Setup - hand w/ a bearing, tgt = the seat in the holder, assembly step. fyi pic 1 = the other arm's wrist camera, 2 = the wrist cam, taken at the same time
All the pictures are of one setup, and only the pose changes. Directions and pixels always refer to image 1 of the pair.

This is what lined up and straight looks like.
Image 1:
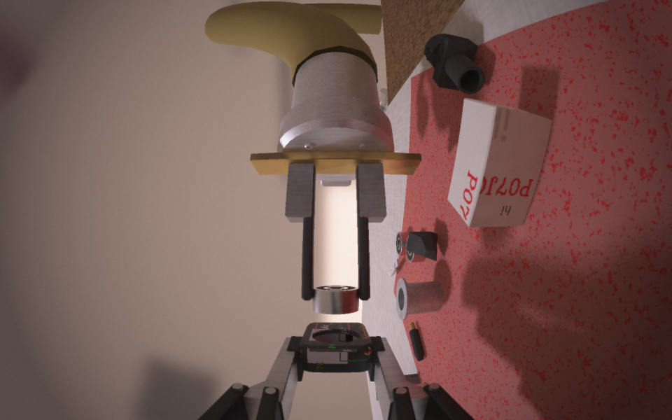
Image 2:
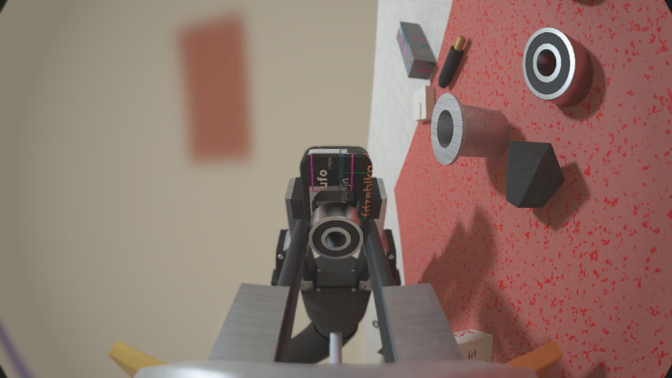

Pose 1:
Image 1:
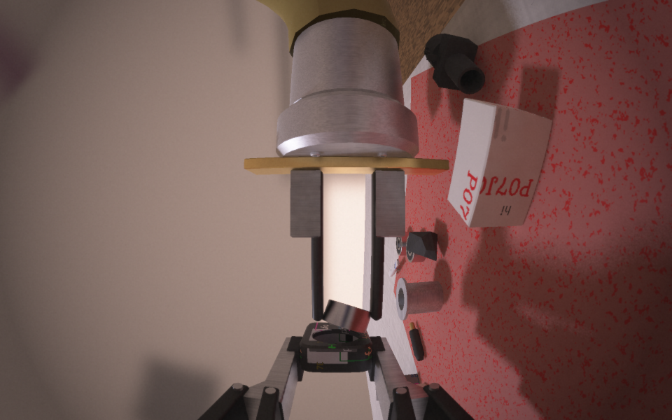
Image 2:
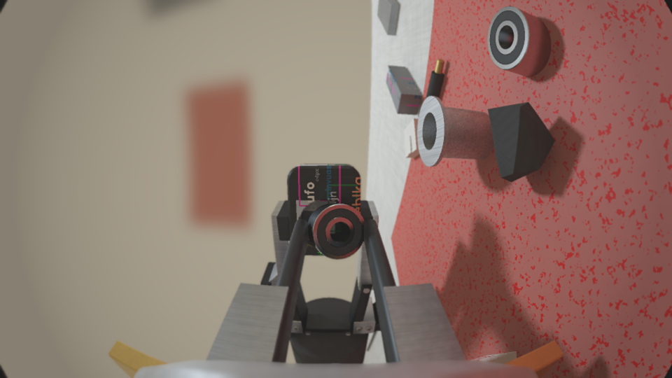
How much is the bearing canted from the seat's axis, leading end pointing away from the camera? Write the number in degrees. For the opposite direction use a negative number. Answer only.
-12.1
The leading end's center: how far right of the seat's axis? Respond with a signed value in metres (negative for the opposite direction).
0.005
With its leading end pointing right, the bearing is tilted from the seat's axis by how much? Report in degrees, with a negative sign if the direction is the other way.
-18.4
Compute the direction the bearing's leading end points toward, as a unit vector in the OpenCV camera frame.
[-0.32, 0.88, -0.36]

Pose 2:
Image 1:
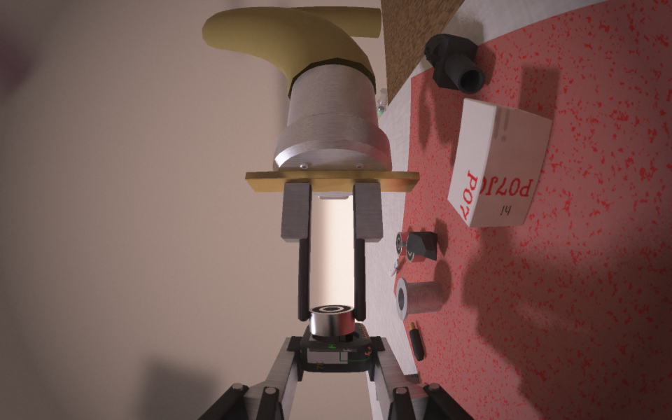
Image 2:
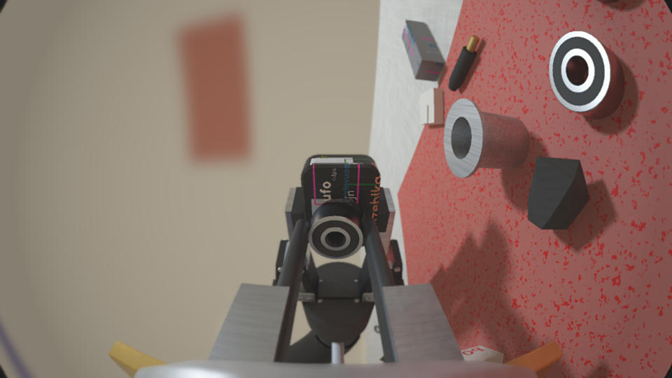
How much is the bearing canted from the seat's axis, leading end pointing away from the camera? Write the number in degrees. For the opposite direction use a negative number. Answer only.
0.2
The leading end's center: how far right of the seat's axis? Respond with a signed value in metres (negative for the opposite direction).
-0.002
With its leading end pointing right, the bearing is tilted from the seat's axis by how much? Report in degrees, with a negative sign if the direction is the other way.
2.8
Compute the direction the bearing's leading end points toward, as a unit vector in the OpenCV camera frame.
[0.05, 0.98, -0.18]

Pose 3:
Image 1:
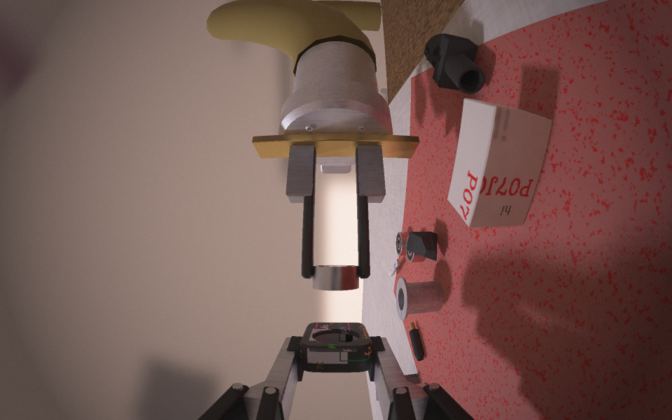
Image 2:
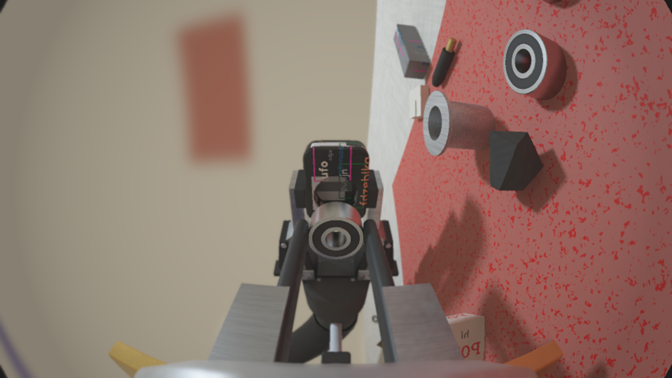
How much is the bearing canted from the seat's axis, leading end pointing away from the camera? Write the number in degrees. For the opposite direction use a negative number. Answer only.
-0.1
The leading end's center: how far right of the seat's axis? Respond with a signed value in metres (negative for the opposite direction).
0.000
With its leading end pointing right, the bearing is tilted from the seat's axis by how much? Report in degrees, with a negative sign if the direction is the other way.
0.1
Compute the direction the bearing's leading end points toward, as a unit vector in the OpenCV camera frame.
[0.00, 0.98, -0.19]
